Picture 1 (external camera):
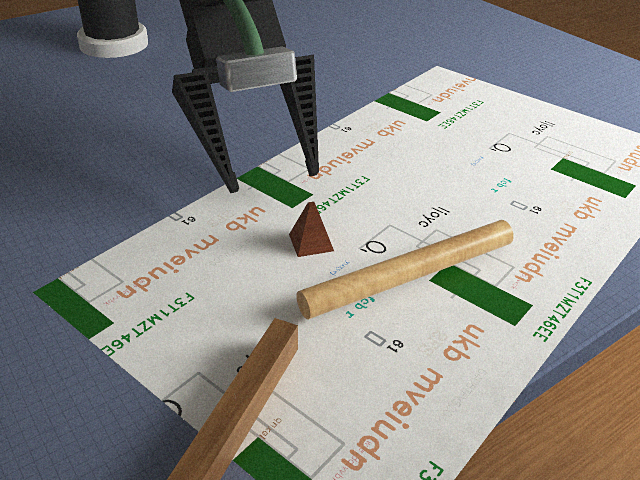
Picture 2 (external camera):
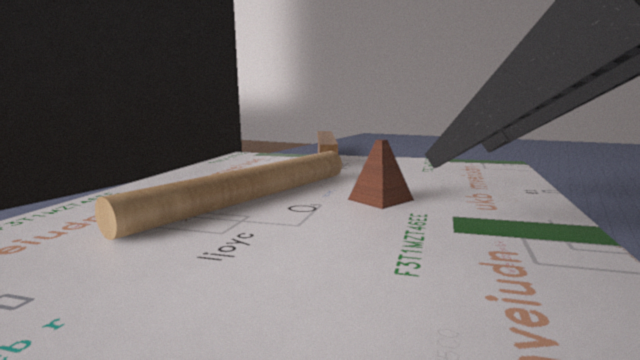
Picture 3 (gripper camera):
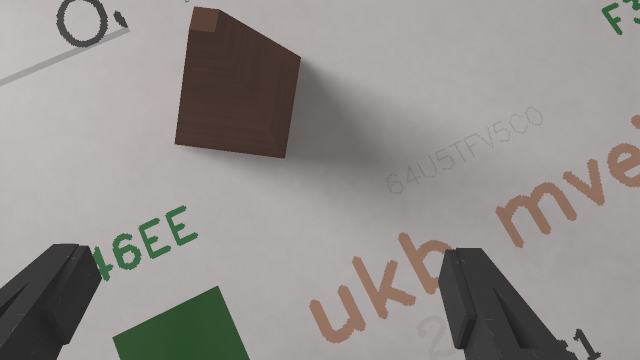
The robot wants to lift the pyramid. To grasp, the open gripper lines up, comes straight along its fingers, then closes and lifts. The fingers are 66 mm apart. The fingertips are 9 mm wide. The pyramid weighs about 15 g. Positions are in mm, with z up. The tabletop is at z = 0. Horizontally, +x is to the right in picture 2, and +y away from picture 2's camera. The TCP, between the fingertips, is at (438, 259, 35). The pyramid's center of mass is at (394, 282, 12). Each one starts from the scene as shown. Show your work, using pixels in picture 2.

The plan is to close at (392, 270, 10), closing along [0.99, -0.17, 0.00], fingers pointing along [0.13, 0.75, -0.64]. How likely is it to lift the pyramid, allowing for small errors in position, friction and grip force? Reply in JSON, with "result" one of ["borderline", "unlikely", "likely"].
Open fingertips: (331, 188) and (435, 191)
Their height above the table: 10 mm
Way in: clear.
The fingers overlap it by 7 mm from their tips.
They meet a corner or a slope.
That's too steep for friction to hold.
Answer: {"result": "unlikely"}

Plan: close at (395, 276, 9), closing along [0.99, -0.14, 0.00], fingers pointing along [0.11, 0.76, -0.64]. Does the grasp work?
Open fingertips: (334, 188) and (436, 191)
Their height above the table: 9 mm
Way in: clear.
The fingers overlap it by 13 mm from their tips.
They meet a corner or a slope.
That's too steep for friction to hold.
Answer: No

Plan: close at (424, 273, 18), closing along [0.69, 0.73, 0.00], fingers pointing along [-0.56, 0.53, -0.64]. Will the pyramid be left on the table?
Open fingertips: (402, 184) and (453, 168)
Their height above the table: 18 mm
Way in: clear.
Between the pads: nothing. They close 16 mm short of it.
Answer: Yes

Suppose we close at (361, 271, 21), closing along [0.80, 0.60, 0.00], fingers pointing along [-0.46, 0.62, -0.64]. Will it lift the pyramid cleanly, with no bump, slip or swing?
Open fingertips: (289, 180) and (371, 167)
Their height above the table: 21 mm
Way in: a finger hits the pyramid at (387, 144).
Answer: No.

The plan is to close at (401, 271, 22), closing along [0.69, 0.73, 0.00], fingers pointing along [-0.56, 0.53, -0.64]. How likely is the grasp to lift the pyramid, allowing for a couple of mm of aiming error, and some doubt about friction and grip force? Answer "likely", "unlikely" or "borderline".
Open fingertips: (363, 178) and (421, 163)
Their height above the table: 22 mm
Way in: clear.
Between the pads: nothing. They close 1 mm short of it.
Answer: unlikely

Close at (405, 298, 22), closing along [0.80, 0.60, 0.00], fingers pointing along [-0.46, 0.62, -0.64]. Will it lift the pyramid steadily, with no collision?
Open fingertips: (359, 168) and (425, 158)
Their height above the table: 22 mm
Way in: clear.
The fingers overlap it by 17 mm from their tips.
Width at the pads: 19 mm
Once gripped, the pads press on it about 20° from head-on.
Weight: about 15 g
Center of mass: (381, 182)
The pads can hold that.
Answer: Yes

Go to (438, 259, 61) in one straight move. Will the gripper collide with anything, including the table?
Path of the gripper's tip: (461, 153) to (464, 108)
Height above the table: 35 mm to 61 mm
Nothing is in the way.
Answer: No
